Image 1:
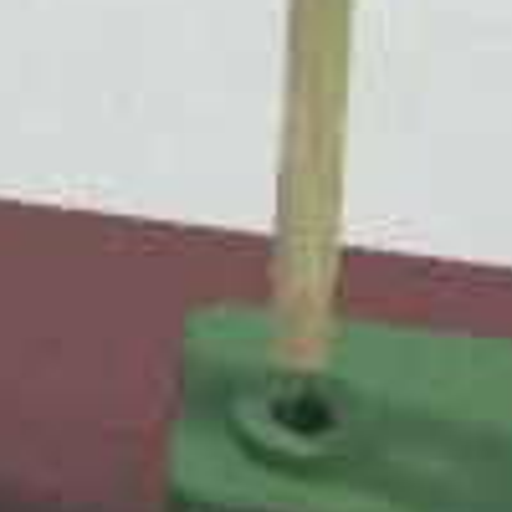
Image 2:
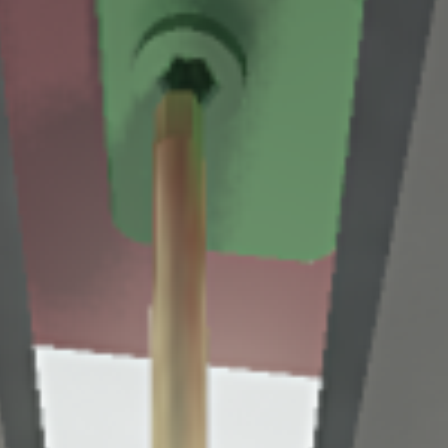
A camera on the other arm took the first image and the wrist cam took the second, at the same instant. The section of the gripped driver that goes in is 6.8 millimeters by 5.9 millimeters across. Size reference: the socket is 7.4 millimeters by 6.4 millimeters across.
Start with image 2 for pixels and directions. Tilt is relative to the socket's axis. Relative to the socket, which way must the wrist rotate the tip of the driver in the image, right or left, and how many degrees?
Right, 7 degrees

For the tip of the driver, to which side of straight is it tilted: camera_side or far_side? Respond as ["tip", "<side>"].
["tip", "far_side"]

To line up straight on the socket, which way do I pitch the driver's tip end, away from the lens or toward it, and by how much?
Toward the lens, 6°

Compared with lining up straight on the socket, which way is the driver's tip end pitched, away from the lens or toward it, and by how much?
Away from the lens, 6°

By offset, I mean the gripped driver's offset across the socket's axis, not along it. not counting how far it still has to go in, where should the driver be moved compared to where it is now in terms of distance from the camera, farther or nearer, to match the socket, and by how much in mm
farther, 1.1 mm

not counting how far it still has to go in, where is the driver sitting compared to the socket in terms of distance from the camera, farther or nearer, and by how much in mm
nearer, 1.1 mm
